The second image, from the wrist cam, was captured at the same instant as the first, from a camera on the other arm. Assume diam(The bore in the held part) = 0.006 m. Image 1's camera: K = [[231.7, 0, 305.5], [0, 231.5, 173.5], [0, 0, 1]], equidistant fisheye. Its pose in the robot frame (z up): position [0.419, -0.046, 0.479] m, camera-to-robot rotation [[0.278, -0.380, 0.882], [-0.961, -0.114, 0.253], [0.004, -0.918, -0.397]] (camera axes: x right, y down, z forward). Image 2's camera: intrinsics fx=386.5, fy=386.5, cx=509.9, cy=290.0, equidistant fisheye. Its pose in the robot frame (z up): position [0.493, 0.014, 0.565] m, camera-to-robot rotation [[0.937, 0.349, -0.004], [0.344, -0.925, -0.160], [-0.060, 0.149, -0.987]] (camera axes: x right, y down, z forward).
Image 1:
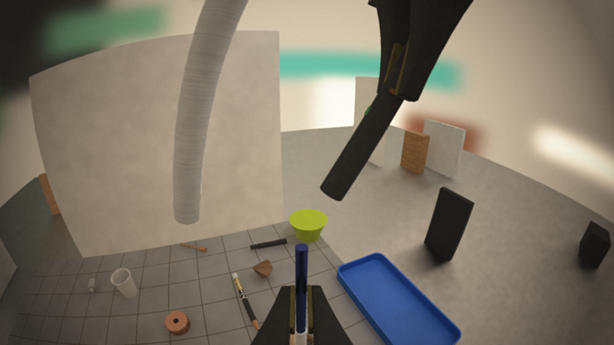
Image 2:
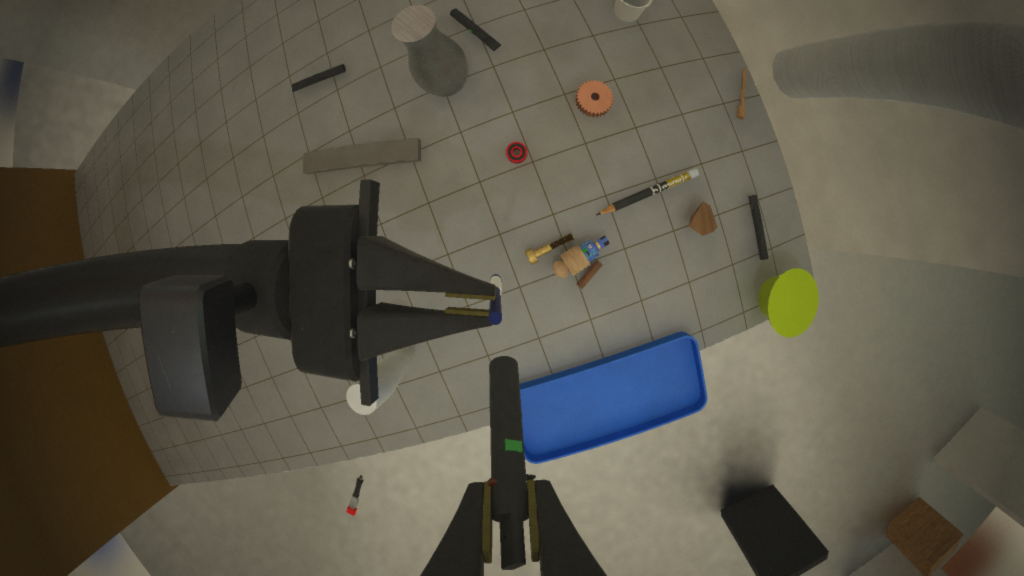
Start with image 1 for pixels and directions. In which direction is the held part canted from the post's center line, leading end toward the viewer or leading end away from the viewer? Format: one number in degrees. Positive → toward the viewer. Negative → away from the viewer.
5

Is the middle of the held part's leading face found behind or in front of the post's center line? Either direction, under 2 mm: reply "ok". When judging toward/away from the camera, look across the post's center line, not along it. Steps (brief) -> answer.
Image 1: leading end at (330, 194), post at (301, 247)
Image 2: leading end at (503, 364), post at (495, 318)
Let g be the gap along the axis, d the offset away from image 1's camera, and s the offset to the right in image 1
s ≈ 10.8 mm
In image 1 it looks 20.7 mm out along the axis: 0.81 g + 0.59 d - 0.04 s = 20.7
In image 2 it looks 3.1 mm across the axis (right is positive): 0.99 d - 0.11 s = 3.1
Solving: g = 22.9 mm, d = 4.3 mm
So: behind

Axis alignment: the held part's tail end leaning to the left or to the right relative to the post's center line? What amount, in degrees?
right, 29°

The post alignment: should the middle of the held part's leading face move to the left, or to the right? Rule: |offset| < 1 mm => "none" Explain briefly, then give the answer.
Leading end at (330, 194), post at (301, 247)
Gap along the axis ≈ 23.0 mm
Pushed straight on, it lands at (327, 242)
Its miss has a component of 25.2 px to the right
Scale that way ≈ 2.33 px/mm
Offset = 25.2 / 2.33 = 10.8 mm
So: left
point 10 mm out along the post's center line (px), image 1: (301, 227)
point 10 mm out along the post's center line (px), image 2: (495, 324)
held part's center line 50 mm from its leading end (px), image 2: (509, 499)
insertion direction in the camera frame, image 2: [-0.04, -0.17, 0.98]
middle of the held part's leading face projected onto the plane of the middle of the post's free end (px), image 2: (502, 344)
